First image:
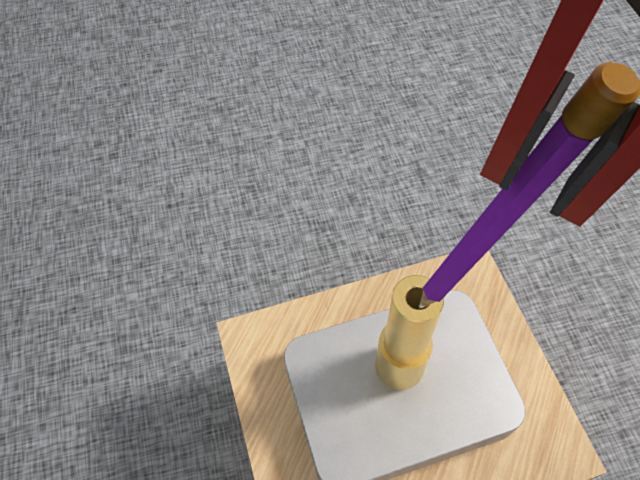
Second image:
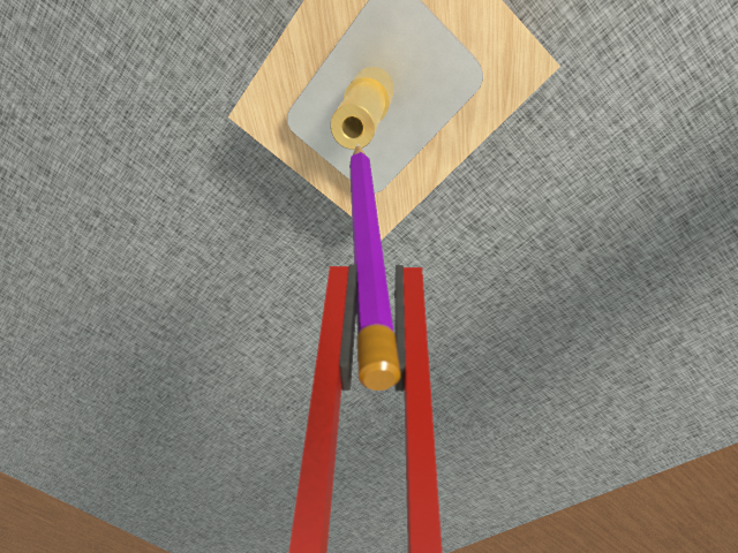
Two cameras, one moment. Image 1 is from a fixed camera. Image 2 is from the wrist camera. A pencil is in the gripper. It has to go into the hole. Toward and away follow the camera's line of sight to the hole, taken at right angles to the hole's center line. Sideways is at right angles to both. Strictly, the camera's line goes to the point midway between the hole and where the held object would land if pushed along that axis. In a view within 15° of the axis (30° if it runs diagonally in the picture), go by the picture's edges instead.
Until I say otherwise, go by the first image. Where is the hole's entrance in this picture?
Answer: [418, 297]

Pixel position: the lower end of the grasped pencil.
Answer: [420, 306]

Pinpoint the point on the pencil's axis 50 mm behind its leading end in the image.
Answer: [467, 253]

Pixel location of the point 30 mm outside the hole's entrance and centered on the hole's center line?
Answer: [429, 256]

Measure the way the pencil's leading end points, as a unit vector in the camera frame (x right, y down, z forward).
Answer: [-0.11, 0.40, 0.91]

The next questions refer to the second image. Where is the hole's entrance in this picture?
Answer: [352, 127]

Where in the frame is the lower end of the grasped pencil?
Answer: [357, 144]

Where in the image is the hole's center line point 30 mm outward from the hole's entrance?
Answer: [339, 151]

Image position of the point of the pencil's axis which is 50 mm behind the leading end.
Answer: [363, 201]

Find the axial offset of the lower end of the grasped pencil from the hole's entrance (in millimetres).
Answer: 5.2 mm

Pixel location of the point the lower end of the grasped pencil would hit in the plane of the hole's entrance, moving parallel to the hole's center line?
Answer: [359, 140]

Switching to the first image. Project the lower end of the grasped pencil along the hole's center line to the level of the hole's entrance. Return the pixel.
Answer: [418, 313]

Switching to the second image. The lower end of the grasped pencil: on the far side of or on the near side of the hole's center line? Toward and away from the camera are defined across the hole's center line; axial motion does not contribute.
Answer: Far side

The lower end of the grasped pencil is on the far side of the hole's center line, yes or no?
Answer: Yes
